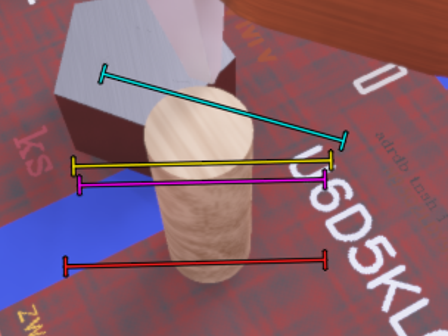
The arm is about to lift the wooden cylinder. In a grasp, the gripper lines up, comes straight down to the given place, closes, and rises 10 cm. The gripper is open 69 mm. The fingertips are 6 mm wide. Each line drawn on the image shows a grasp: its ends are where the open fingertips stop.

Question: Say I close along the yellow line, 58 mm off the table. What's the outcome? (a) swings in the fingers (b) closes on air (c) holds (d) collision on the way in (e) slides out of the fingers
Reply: c
